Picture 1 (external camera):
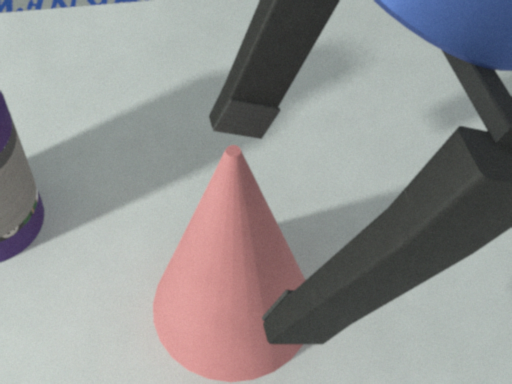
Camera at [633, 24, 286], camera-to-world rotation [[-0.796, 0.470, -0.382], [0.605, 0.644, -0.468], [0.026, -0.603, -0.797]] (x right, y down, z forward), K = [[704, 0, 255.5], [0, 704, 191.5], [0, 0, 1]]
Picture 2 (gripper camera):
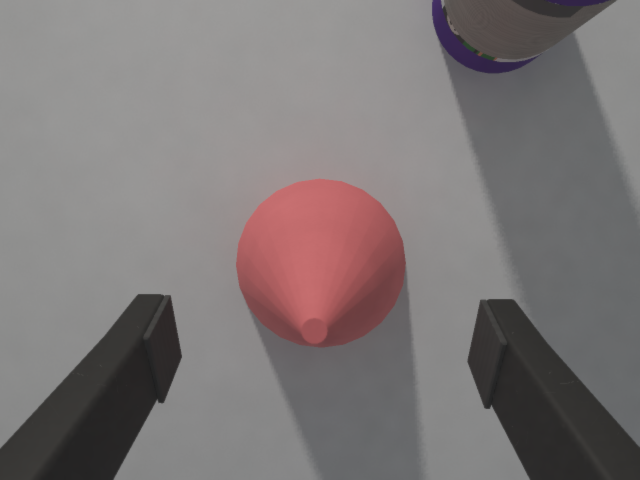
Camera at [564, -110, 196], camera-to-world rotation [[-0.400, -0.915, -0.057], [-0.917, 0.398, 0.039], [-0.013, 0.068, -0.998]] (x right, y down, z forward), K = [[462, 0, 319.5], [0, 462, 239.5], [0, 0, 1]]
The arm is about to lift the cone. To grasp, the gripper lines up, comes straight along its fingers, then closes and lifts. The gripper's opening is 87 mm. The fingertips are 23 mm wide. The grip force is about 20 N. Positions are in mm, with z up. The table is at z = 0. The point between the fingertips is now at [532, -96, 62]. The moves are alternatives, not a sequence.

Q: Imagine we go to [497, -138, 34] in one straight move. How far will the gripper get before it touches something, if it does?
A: About 29 mm

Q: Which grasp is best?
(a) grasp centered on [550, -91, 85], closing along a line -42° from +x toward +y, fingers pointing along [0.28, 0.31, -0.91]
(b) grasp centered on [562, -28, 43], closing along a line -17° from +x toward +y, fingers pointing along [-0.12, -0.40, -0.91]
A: (a)
